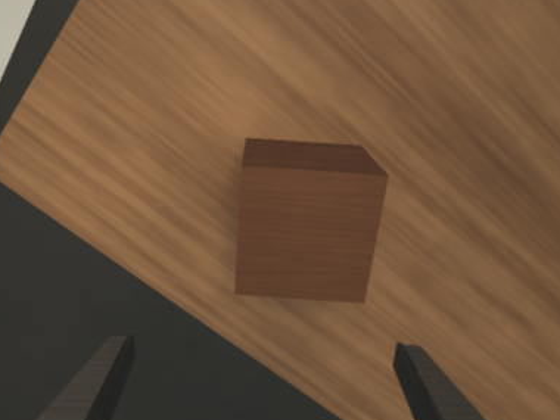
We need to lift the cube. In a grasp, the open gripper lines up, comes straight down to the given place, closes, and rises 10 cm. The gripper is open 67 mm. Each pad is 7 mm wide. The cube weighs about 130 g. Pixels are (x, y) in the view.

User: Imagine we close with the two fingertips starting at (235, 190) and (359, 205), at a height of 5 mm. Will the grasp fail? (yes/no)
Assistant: no
